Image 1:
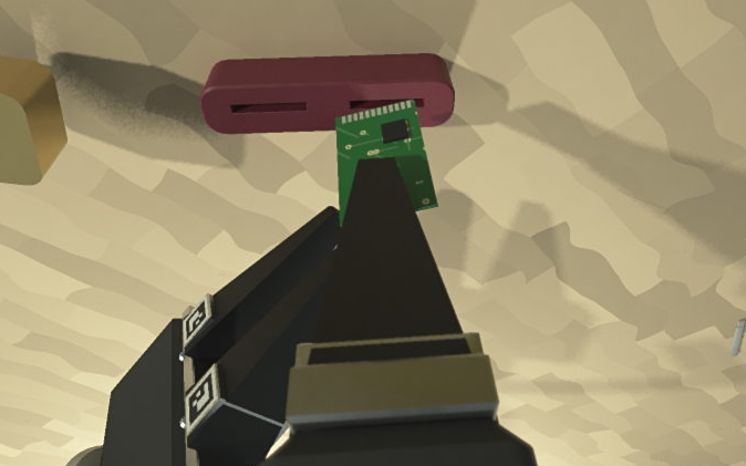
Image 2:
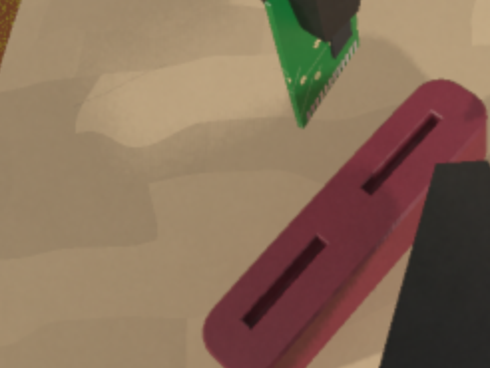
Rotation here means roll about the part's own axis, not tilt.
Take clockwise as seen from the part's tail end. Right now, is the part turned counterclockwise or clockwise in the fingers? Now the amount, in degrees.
11° counterclockwise

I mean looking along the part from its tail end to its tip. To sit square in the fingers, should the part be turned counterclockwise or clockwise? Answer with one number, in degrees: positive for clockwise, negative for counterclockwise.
+11

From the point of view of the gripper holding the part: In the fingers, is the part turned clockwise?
No

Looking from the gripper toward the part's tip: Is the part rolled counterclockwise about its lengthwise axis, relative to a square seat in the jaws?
Yes
